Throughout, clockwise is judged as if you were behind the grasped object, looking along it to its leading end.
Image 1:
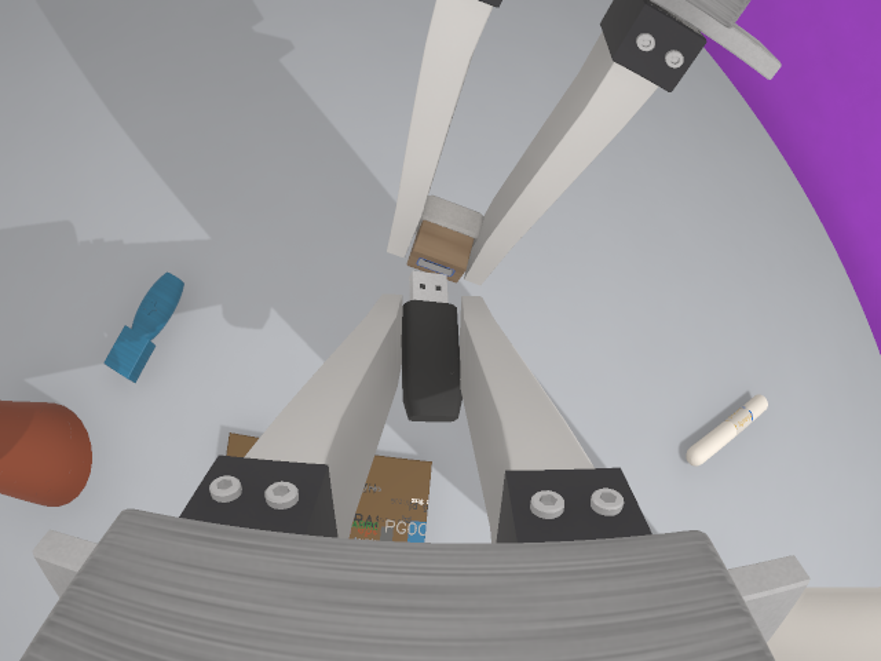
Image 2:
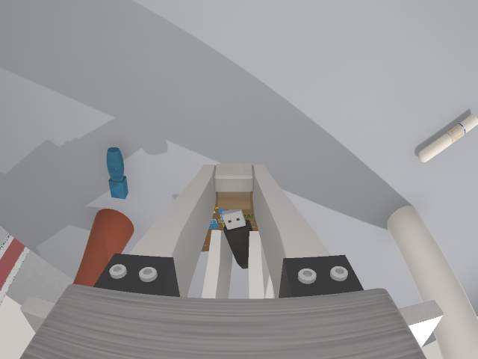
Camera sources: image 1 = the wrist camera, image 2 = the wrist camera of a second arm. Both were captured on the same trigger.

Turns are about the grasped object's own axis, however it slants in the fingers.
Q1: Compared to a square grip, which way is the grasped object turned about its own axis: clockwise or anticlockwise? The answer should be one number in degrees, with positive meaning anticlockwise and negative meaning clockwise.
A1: -18
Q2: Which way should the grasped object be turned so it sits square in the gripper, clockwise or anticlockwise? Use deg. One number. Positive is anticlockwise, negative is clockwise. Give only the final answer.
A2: +18
